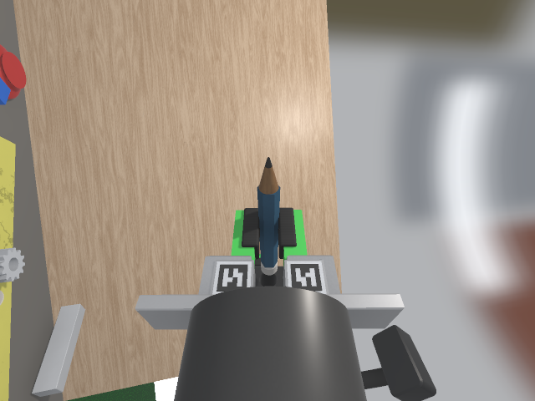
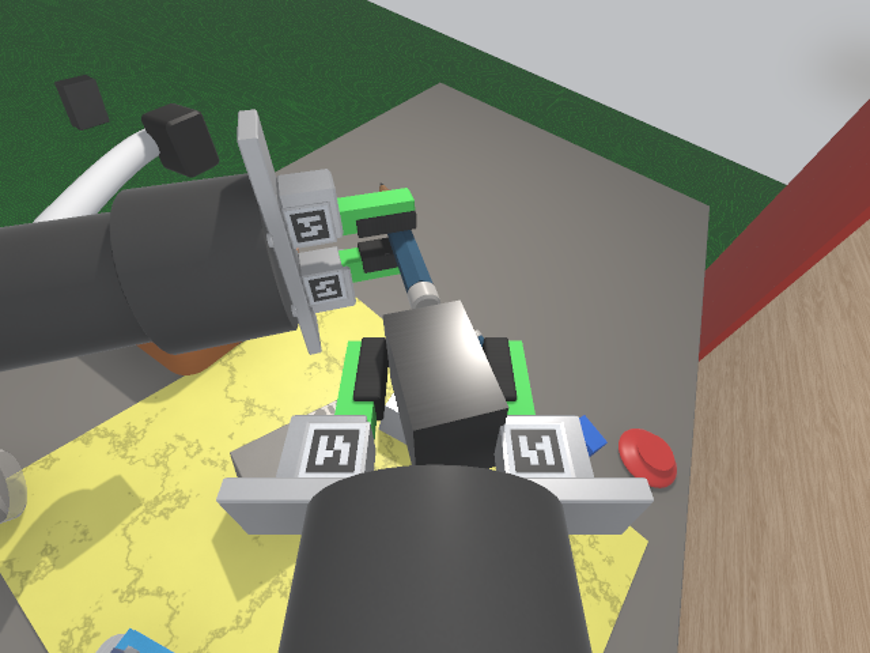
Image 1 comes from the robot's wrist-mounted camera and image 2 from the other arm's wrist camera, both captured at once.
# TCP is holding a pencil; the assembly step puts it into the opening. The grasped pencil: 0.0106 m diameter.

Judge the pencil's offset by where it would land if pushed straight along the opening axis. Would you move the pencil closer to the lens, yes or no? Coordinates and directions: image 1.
Yes
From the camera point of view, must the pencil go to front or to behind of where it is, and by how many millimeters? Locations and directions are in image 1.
To front, 2.8 mm
